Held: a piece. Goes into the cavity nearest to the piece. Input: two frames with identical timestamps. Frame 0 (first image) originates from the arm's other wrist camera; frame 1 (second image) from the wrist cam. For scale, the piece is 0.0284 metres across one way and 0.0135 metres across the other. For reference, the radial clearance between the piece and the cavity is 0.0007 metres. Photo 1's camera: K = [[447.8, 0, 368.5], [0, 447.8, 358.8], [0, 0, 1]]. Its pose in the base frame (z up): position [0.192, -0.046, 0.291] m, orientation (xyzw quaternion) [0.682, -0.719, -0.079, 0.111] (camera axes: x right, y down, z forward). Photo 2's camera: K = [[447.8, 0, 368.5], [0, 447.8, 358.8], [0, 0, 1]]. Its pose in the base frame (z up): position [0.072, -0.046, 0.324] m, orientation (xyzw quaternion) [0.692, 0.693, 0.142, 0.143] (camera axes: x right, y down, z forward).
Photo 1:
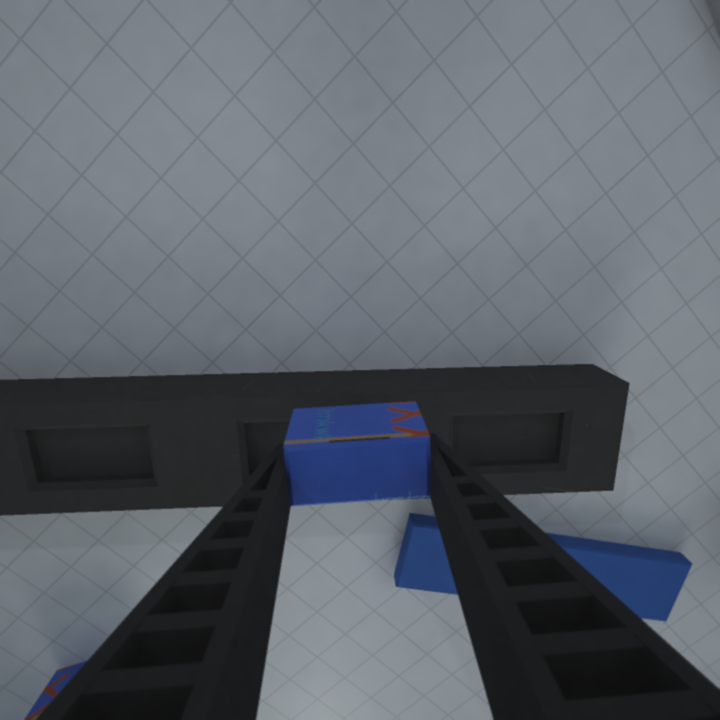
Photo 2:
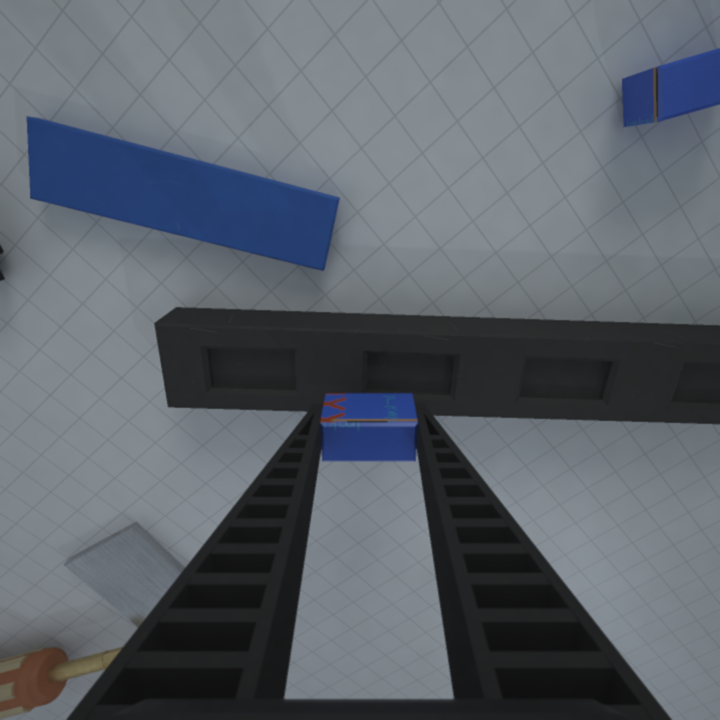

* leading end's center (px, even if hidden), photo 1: [356, 430]
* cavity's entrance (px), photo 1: [303, 450]
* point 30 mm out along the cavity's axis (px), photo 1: [289, 520]
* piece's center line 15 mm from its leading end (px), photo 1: [358, 461]
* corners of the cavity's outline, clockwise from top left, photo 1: [242, 425], [360, 421], [361, 473], [247, 478]
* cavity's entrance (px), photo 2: [409, 376]
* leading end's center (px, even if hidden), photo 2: [369, 410]
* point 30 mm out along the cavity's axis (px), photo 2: [418, 422]
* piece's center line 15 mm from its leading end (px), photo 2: [369, 434]
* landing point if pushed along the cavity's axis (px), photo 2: [369, 398]
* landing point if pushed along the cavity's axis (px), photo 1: [355, 416]
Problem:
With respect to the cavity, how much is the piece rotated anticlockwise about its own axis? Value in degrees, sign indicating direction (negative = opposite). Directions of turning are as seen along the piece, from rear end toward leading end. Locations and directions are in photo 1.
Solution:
+2
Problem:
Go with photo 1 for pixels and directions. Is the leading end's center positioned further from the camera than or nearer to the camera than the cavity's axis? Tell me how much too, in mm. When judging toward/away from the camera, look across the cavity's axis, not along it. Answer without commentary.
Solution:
10.4 mm nearer
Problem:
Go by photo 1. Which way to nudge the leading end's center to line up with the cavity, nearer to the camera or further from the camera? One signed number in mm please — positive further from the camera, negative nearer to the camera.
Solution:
+10.4
